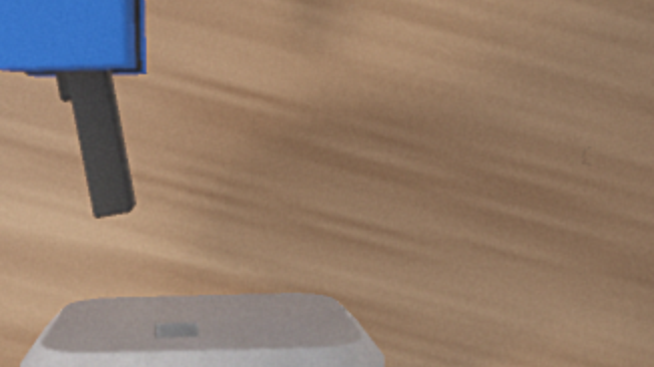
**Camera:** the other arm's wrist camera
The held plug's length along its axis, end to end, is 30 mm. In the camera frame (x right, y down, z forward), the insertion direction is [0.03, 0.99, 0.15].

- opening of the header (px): (176, 330)
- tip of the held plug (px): (116, 212)
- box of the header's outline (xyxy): [152, 322, 198, 337]
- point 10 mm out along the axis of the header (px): (173, 241)
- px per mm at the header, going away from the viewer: 1.9
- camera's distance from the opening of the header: 11.4 cm
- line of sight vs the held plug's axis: 84.9°
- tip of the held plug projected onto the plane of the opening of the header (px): (120, 320)
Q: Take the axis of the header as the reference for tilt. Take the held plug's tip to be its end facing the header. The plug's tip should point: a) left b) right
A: a
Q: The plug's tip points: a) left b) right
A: b
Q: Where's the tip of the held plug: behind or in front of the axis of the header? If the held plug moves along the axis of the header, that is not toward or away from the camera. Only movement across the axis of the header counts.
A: behind
